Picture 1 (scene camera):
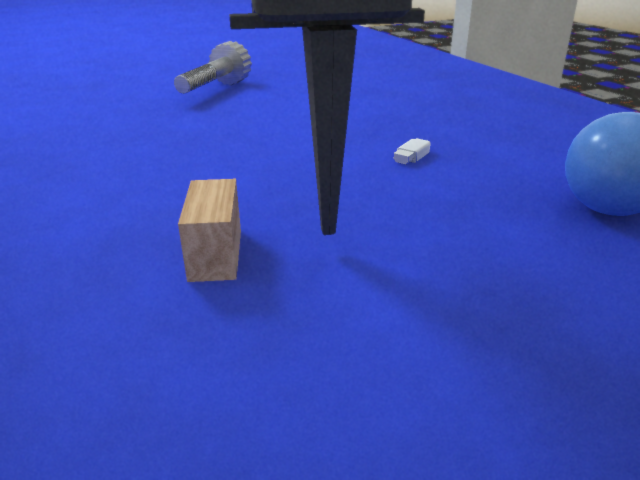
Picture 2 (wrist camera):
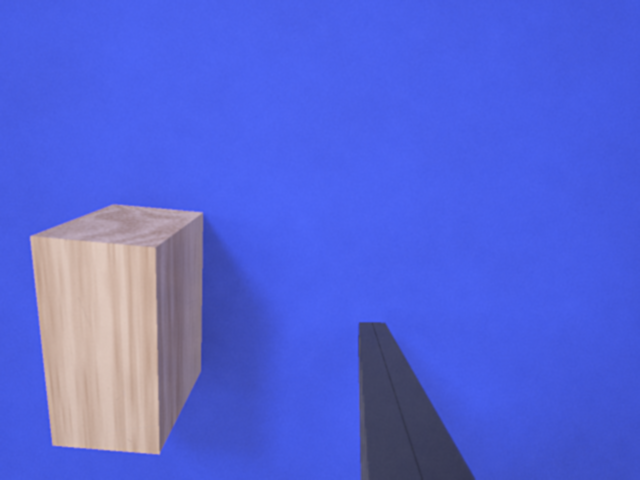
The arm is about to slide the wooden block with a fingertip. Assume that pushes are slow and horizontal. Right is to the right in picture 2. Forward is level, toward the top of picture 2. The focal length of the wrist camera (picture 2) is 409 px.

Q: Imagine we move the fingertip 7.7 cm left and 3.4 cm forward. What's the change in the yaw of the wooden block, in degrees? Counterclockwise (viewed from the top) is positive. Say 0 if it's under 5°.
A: 45

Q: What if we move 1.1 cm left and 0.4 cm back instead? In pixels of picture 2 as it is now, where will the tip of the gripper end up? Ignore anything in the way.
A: [332, 341]

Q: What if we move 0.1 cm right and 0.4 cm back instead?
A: [374, 341]
